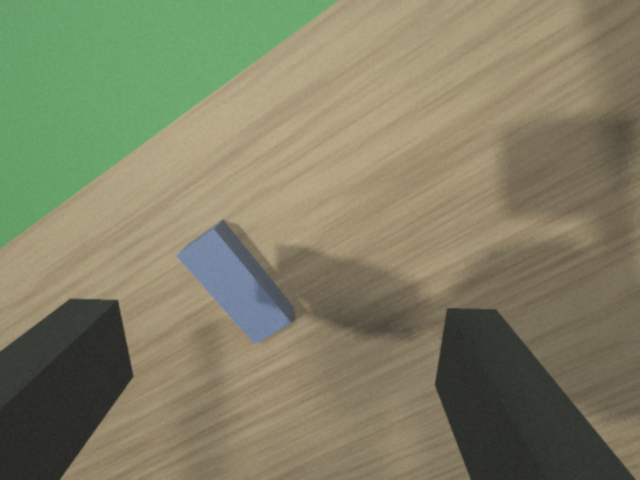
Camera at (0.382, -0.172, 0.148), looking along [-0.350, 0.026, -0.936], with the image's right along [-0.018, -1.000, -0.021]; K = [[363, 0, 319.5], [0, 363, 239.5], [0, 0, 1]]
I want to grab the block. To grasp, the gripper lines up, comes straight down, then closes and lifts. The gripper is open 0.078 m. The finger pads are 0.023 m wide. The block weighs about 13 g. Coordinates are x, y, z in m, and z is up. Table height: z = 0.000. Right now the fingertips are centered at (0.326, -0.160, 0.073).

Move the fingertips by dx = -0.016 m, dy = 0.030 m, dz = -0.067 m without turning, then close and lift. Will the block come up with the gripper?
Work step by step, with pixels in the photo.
Open fingertips: (144, 277) and (322, 281)
Their height above the table: 0.006 m
Way in: clear.
The fingers overlap it by 0.007 m from their tips.
Width at the pads: 0.030 m
Once gripped, the pads press on it head-on.
Weight: about 13 g
Center of mass: (239, 283), 0.002 m horizontally from the middle of where it's gripped
The pads can hold that.
Answer: Yes

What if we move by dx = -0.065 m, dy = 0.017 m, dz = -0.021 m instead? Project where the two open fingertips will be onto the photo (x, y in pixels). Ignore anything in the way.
(146, 452) and (359, 459)

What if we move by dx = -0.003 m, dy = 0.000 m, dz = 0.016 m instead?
(90, 394) and (460, 405)

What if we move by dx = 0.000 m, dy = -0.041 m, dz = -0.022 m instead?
(298, 294) and (556, 300)

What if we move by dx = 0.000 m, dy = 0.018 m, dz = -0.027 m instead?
(114, 288) and (358, 294)

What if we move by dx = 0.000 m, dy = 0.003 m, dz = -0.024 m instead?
(156, 292) and (407, 299)
